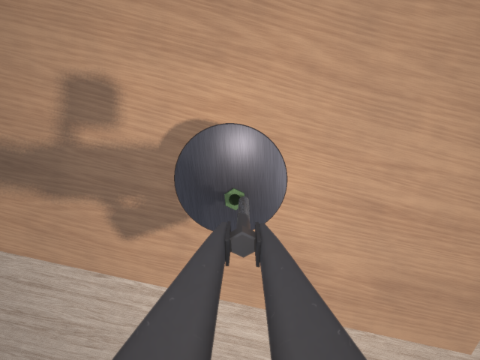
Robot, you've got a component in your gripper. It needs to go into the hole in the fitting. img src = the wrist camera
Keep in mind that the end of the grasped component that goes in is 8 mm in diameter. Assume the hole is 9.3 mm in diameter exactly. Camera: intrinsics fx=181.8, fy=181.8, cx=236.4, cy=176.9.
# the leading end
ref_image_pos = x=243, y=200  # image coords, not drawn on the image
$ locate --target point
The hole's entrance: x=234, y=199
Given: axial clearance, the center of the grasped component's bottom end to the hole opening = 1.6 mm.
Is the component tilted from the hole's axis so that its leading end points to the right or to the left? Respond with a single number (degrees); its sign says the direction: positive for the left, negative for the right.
-1
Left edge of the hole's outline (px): x=228, y=199
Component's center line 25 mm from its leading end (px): x=243, y=215
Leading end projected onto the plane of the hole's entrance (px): x=243, y=200
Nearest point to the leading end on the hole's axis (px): x=234, y=200
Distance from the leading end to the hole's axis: 7 mm
